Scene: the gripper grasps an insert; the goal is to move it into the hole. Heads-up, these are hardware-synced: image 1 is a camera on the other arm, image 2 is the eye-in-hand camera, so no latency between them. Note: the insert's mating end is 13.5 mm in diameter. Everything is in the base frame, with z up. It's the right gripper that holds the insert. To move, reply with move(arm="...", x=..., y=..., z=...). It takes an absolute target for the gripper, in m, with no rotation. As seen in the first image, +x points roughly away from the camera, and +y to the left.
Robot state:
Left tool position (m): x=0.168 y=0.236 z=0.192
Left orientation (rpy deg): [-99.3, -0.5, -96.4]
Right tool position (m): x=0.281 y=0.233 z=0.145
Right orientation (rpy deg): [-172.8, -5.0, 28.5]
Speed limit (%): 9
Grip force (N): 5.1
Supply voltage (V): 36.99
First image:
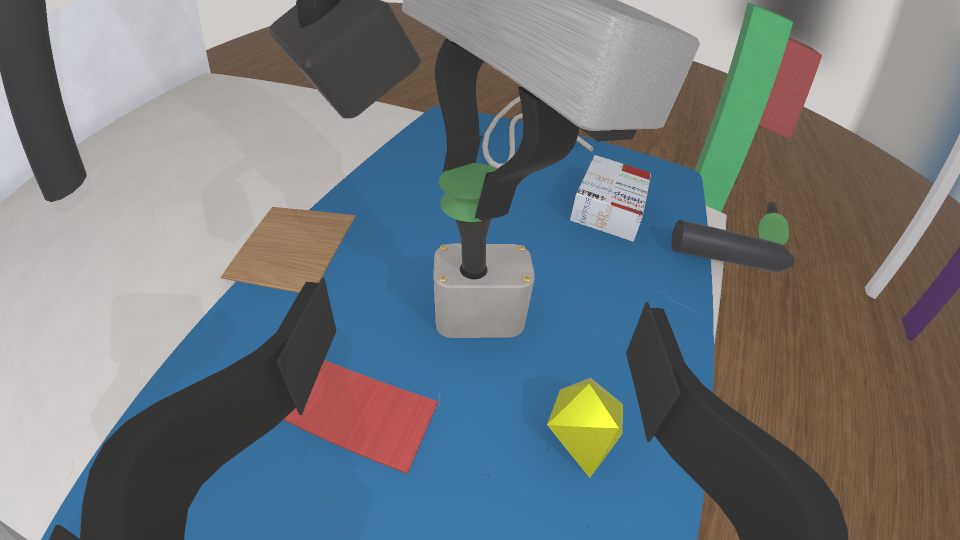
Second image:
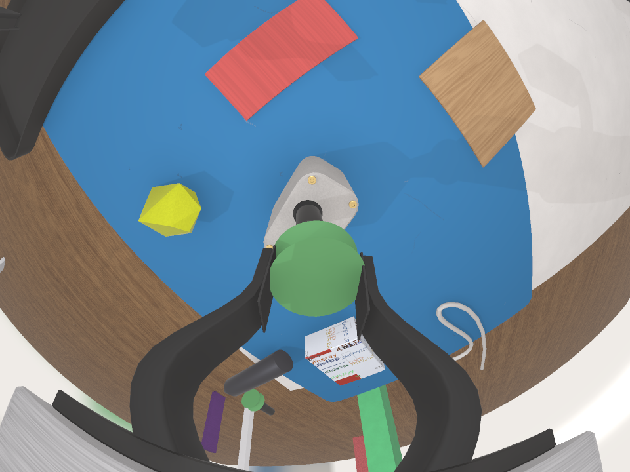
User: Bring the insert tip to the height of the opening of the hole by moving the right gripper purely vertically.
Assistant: move(arm="right", x=0.281, y=0.233, z=0.143)
